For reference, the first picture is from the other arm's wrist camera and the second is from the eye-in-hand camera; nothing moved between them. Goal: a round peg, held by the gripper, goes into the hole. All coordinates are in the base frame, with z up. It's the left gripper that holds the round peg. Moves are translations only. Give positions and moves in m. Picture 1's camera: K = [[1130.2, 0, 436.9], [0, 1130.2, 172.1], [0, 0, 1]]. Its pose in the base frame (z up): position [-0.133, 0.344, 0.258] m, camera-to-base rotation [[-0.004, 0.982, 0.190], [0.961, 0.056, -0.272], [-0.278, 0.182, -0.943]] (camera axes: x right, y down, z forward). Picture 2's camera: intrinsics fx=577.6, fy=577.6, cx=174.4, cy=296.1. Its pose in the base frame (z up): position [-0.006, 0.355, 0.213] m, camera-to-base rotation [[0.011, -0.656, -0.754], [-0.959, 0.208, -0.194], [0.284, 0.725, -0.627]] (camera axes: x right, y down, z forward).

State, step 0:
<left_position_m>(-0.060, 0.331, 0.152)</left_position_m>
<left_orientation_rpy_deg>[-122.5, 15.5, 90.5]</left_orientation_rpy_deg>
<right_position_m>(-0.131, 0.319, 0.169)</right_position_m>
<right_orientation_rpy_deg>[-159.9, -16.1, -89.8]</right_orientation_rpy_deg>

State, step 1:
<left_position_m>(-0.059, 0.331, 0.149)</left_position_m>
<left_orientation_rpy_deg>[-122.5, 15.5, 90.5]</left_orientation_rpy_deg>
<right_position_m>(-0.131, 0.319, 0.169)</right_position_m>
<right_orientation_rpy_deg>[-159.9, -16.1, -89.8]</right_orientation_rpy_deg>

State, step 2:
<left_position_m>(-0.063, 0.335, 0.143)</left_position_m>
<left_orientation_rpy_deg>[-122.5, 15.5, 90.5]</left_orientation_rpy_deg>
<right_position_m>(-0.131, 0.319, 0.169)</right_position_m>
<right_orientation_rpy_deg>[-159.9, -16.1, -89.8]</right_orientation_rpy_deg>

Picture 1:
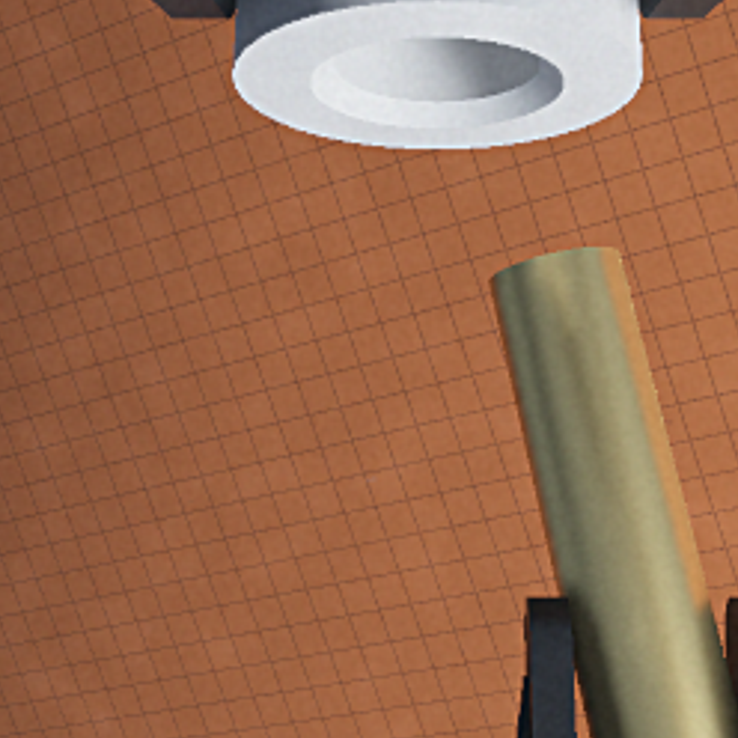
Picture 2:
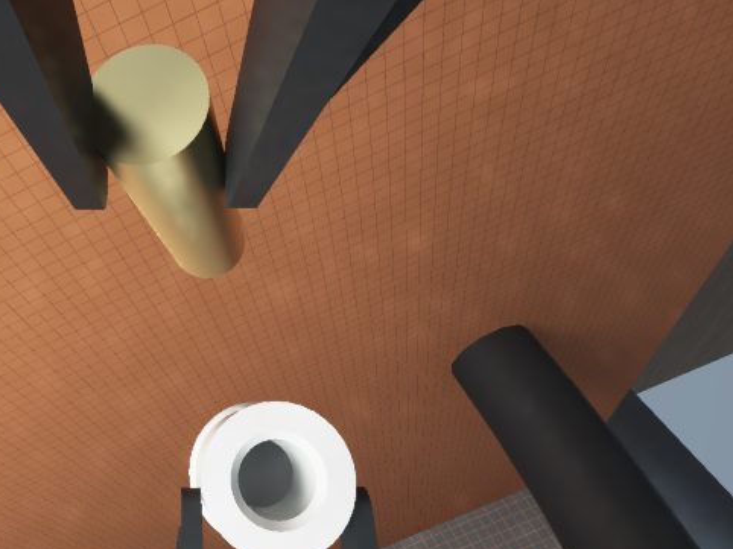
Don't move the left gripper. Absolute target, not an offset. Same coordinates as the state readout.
(-0.063, 0.335, 0.143)
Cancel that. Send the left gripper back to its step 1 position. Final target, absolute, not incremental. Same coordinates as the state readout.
(-0.059, 0.331, 0.149)
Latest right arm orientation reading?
[-159.9, -16.1, -89.8]
